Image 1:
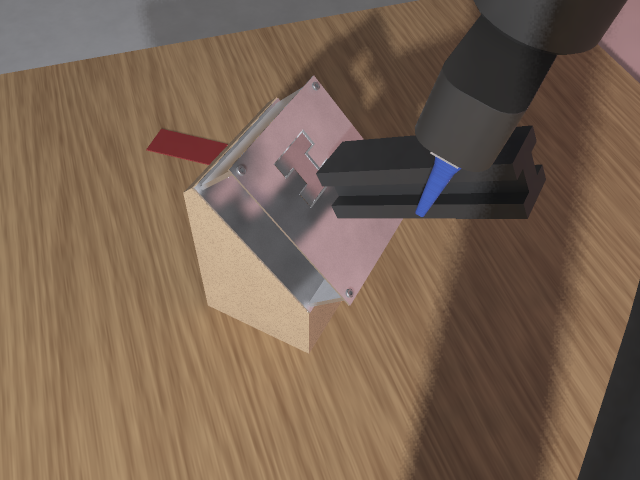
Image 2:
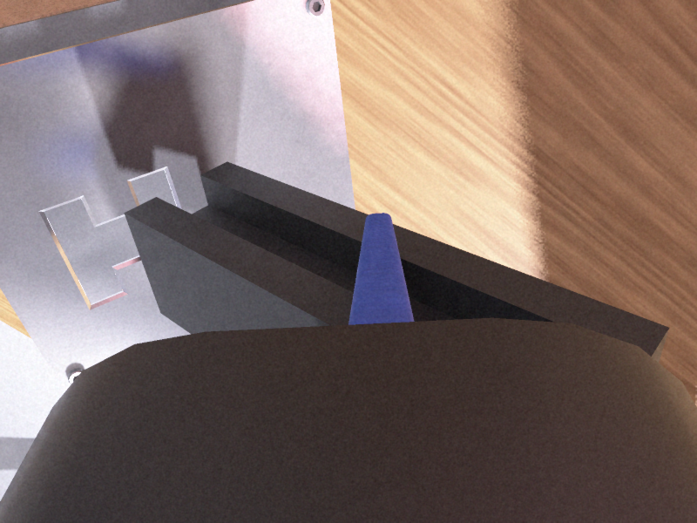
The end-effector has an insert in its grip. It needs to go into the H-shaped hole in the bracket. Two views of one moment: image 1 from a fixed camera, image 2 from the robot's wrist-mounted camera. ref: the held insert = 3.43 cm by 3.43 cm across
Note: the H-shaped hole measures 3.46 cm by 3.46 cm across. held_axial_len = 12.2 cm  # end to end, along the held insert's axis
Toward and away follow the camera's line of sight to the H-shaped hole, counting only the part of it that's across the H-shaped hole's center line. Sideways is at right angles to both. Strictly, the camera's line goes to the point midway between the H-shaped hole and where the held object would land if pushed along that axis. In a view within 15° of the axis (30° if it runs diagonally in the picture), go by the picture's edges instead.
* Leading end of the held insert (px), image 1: (339, 179)
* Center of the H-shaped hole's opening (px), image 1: (307, 168)
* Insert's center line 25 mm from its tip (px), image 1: (373, 178)
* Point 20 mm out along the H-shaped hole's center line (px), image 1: (327, 159)
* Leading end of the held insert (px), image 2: (193, 237)
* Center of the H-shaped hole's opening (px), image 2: (127, 240)
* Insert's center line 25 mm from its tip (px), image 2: (249, 266)
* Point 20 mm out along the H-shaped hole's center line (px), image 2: (145, 272)
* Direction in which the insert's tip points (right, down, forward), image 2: [-0.74, -0.34, 0.58]
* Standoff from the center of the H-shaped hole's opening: 15.2 mm
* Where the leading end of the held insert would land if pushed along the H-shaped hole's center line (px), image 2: (177, 215)
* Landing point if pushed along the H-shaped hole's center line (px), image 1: (324, 185)
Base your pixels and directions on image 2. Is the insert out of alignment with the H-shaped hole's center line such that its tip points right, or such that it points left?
Left
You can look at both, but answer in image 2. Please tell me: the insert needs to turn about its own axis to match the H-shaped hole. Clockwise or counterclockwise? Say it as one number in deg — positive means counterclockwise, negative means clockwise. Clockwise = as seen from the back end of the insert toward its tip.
2
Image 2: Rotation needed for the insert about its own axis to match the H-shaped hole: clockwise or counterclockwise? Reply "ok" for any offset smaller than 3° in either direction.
ok
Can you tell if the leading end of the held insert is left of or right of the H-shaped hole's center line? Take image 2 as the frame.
Right
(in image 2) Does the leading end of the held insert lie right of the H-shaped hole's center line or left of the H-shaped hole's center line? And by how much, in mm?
Right, 16.6 mm
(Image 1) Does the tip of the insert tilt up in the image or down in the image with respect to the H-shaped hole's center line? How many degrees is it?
Up, 16°
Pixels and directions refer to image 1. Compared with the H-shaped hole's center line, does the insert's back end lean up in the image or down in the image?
Down
